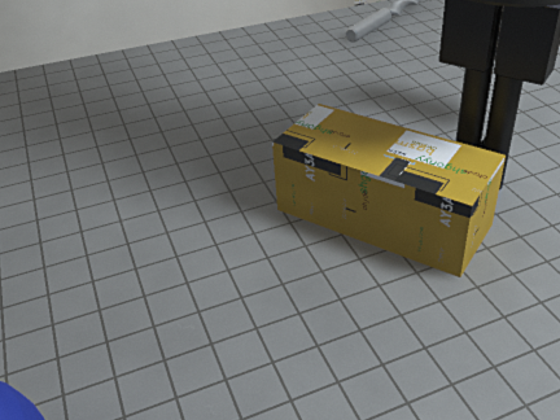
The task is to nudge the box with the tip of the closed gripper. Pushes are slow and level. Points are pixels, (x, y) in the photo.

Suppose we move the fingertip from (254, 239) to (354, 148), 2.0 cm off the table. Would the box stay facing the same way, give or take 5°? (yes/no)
no
